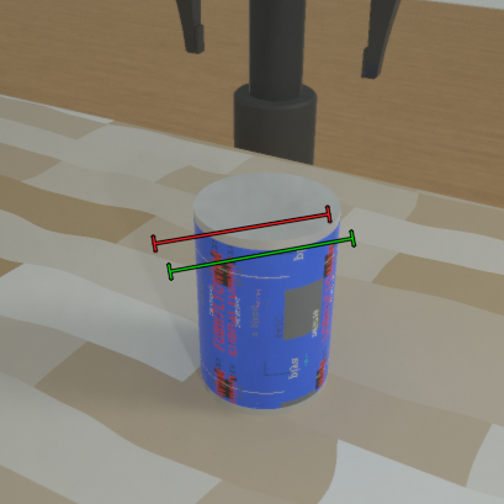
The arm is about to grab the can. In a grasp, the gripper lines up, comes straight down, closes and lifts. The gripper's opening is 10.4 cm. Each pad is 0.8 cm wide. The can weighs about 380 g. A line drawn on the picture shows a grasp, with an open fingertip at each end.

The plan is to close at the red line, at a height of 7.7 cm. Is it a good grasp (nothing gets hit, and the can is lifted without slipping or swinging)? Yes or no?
No
